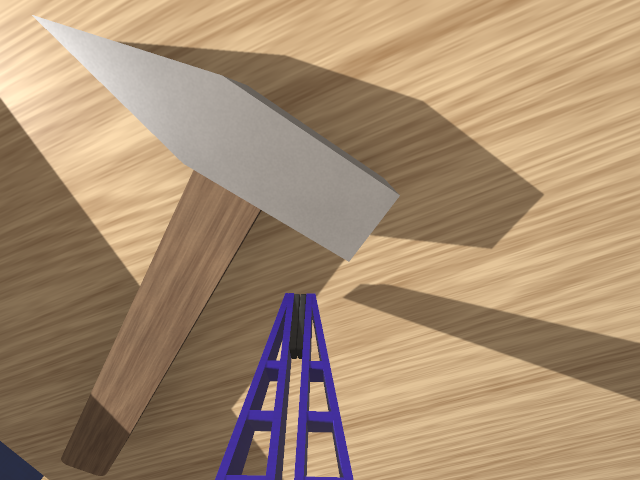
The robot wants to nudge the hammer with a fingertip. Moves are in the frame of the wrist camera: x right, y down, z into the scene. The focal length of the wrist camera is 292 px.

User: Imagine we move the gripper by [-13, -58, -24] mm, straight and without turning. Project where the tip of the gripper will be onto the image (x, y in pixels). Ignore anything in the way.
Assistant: [258, 139]

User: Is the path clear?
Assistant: No.

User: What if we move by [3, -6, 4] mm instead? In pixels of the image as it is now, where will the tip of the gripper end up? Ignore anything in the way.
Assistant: [307, 284]
